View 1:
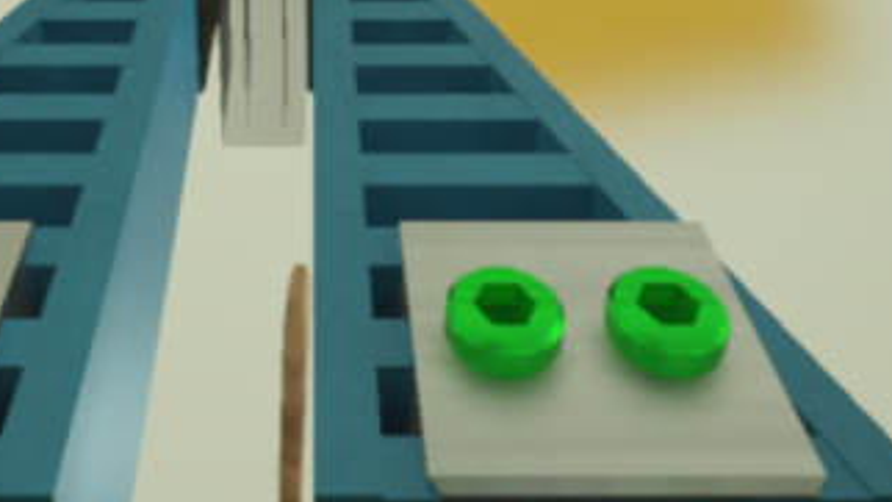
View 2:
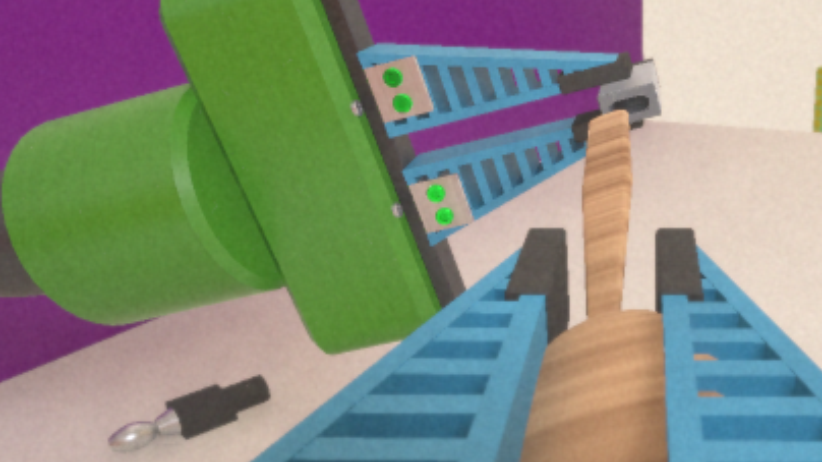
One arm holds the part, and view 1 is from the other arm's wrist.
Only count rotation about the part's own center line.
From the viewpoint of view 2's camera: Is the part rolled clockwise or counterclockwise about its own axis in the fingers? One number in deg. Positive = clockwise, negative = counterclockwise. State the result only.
-18.3
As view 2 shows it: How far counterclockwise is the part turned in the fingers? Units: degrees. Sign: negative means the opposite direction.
18.3
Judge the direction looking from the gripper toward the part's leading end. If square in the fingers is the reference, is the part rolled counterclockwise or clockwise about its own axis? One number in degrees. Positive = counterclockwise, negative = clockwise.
18.3
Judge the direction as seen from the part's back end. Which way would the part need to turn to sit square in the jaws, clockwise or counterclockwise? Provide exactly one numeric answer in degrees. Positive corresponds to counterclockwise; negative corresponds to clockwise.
-18.3
